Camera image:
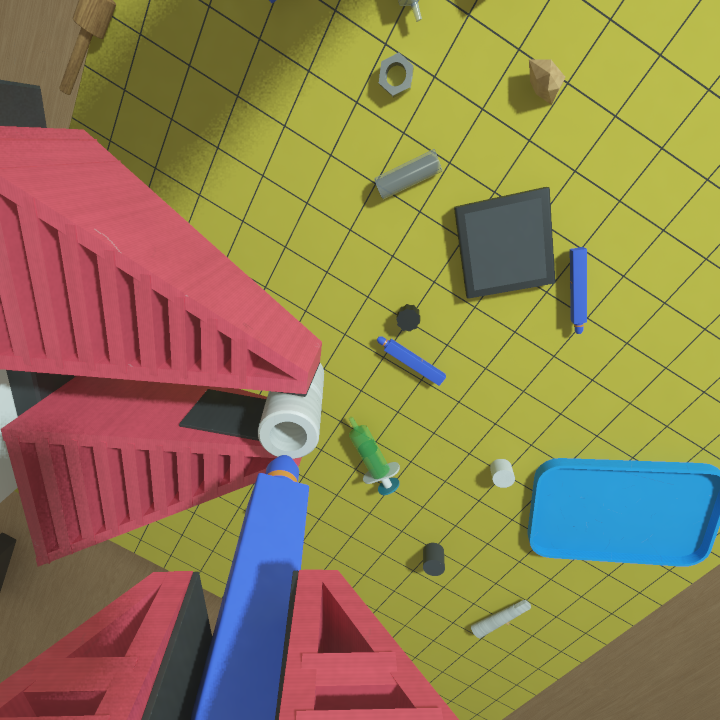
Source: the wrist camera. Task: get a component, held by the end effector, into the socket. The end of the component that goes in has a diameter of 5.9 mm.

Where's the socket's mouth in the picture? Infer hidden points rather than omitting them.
(288, 436)
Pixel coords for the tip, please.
(284, 462)
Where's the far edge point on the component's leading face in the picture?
(283, 469)
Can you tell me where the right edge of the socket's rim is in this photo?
(306, 439)
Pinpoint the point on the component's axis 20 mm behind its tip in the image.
(267, 551)
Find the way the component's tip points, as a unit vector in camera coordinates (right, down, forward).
[-0.03, -0.44, 0.90]
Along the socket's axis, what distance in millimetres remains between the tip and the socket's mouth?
0.2 mm
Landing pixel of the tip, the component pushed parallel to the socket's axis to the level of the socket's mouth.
(284, 461)
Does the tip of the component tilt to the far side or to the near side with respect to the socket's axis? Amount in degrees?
2 deg to the far side
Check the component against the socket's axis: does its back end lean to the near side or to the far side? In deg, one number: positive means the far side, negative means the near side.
-2
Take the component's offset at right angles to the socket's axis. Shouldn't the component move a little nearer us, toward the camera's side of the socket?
Yes
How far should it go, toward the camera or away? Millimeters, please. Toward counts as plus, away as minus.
+5.8 mm
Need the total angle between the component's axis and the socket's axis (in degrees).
2
